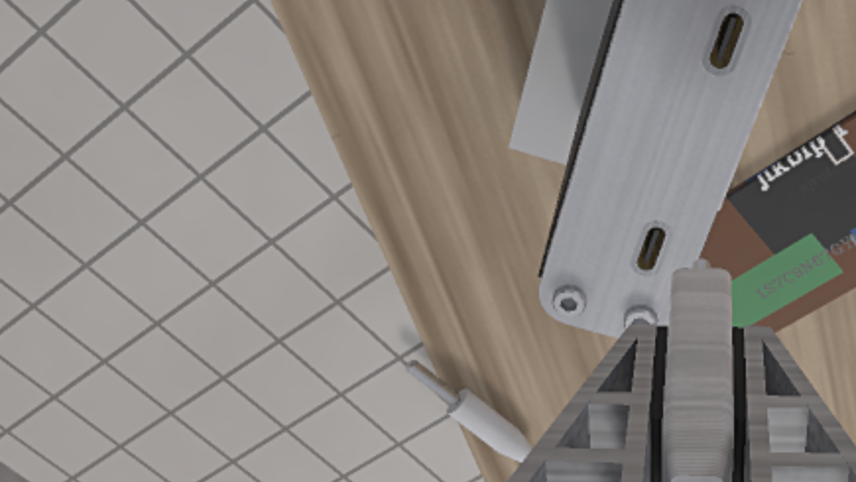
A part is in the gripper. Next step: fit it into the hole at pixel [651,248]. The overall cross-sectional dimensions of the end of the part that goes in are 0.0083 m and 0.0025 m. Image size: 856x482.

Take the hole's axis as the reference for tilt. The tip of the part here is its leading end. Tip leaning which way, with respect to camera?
Away from the camera.
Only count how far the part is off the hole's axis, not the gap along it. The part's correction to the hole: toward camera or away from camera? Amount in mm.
Away from camera, 16.9 mm.
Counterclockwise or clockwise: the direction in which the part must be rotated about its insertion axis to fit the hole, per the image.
clockwise
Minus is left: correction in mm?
-7.8 mm
